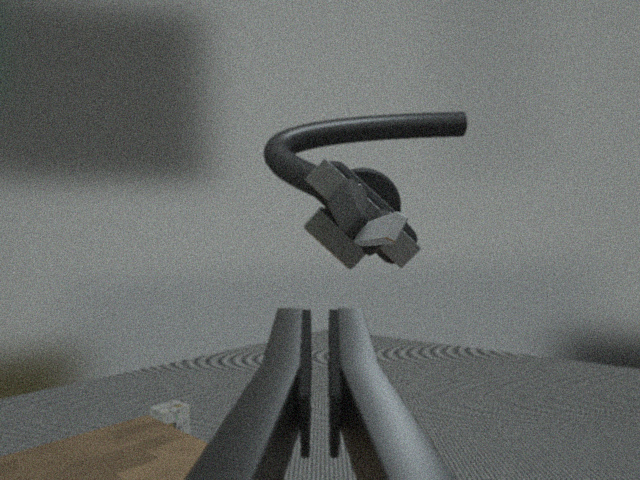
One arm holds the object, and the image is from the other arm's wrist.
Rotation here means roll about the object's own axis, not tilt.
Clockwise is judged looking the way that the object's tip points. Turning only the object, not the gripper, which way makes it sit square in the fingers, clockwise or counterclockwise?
Counterclockwise

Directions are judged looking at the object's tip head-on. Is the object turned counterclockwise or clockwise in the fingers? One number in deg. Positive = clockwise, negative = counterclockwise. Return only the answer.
-15

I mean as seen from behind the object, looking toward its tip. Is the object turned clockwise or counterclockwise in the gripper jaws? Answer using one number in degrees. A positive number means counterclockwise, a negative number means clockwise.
-15

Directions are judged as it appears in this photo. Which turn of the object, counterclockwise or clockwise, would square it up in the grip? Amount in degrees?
Clockwise, 15 deg
